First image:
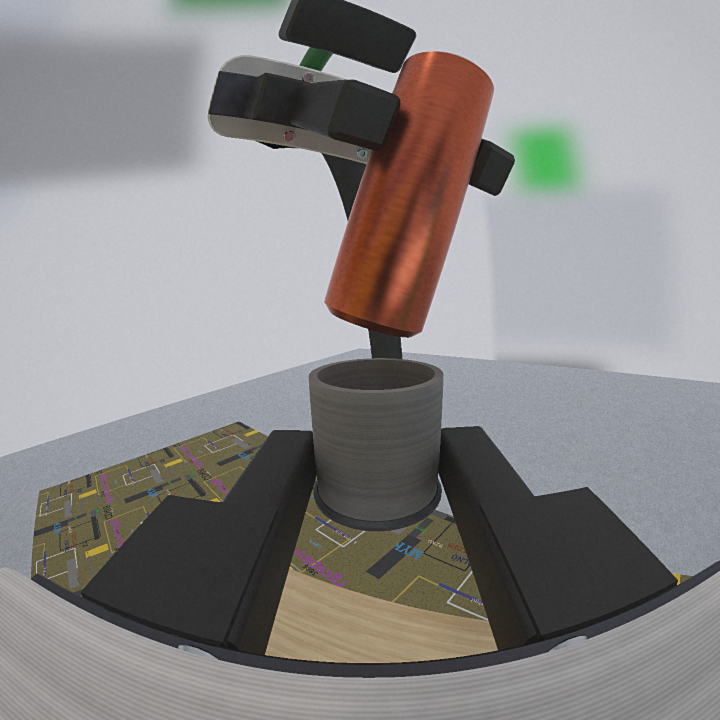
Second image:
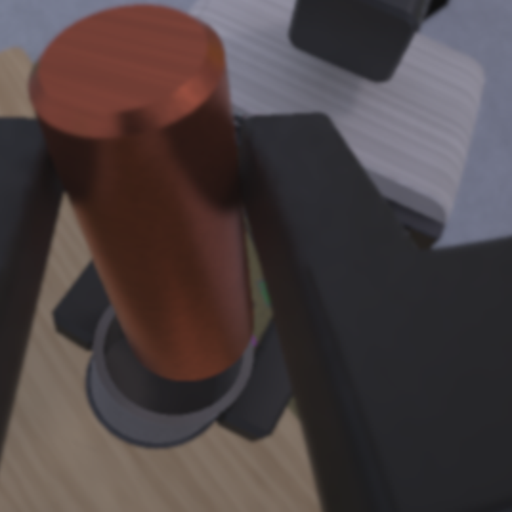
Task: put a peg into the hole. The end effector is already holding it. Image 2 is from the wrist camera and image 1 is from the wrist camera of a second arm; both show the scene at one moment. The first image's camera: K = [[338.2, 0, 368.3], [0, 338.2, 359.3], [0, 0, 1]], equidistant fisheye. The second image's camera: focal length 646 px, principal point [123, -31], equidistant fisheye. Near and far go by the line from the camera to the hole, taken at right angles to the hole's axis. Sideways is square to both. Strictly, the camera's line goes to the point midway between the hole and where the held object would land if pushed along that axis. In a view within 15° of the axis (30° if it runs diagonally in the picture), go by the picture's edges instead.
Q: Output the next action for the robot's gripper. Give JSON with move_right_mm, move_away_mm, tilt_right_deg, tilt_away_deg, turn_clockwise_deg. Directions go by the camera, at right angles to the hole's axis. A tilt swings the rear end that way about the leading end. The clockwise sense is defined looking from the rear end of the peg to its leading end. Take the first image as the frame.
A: {"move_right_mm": 1.0, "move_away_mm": 1.8, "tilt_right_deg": -18, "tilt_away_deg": 2, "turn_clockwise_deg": 0}
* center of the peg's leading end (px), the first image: [371, 323]
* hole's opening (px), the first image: [375, 372]
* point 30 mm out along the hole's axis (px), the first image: [373, 254]
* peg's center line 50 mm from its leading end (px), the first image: [429, 137]
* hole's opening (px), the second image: [174, 349]
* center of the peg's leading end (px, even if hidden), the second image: [191, 328]
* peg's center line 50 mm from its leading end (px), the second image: [150, 169]
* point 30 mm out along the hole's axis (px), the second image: [195, 306]
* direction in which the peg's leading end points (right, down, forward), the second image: [0.19, 0.85, 0.49]
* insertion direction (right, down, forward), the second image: [-0.06, 0.75, 0.66]
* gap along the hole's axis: 13 mm
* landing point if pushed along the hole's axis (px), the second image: [182, 345]
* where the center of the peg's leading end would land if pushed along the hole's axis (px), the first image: [372, 374]
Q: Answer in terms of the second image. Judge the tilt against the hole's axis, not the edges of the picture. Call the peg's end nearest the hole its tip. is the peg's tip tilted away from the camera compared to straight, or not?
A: no
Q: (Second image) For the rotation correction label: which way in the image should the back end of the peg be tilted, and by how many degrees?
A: Right, 18°
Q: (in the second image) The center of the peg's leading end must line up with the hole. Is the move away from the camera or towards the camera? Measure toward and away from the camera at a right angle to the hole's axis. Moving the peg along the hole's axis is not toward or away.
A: towards
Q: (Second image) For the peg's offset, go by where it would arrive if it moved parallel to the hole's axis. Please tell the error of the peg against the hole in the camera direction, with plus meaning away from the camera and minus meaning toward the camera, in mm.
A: +2 mm
